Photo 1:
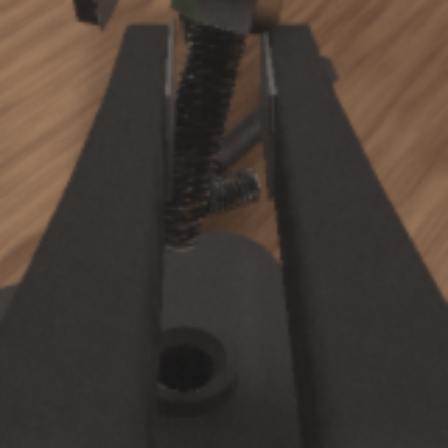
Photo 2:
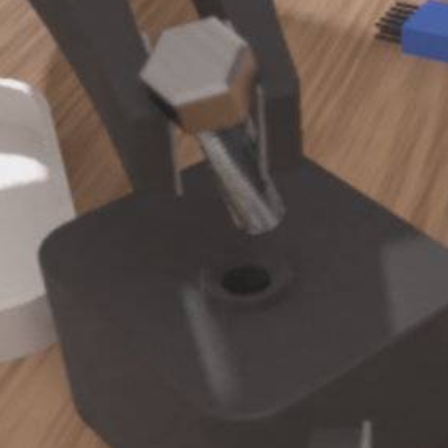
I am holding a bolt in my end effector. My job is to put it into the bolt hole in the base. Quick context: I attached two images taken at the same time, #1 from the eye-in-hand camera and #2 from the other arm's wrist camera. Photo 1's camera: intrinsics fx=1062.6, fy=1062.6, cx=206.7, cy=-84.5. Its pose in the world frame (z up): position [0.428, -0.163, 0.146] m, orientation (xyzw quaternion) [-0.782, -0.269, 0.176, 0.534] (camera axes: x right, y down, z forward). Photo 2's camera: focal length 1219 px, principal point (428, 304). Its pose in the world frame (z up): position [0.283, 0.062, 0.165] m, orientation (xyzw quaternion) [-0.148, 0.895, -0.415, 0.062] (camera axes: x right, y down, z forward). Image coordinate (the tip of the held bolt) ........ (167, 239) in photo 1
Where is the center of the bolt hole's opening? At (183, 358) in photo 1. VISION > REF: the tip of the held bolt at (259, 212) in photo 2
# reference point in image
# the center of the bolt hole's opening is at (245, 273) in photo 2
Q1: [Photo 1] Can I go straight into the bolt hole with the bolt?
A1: Not yet. Tilt the bolt's tail end 14° left and 18° towards the camera, pivoting on its lower end. Shift the bolt 2.2 mm right and 5.1 mm towards the camera. Then guide it straight in.
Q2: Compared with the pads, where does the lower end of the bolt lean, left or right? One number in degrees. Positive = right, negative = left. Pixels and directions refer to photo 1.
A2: -14
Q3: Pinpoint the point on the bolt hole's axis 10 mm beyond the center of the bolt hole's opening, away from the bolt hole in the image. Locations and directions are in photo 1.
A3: (184, 298)
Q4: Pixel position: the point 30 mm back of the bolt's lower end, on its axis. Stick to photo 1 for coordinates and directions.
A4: (222, 21)
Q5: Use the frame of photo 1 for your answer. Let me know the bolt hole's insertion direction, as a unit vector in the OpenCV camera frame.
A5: [-0.01, 0.93, 0.37]
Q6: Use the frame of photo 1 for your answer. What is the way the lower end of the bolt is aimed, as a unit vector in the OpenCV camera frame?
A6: [-0.24, 0.97, 0.05]
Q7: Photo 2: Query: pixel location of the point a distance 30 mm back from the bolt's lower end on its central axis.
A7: (208, 92)
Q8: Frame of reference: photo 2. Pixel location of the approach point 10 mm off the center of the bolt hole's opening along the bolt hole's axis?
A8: (240, 224)
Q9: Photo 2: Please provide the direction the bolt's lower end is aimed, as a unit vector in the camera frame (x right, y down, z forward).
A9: [0.10, 0.46, 0.88]
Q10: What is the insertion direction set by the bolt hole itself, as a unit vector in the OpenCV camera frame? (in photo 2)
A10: [-0.01, 0.76, 0.65]
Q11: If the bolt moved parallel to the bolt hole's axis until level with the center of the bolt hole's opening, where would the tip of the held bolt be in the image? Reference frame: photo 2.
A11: (266, 289)
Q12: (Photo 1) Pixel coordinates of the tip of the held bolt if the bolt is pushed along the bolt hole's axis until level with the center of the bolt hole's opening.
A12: (167, 330)
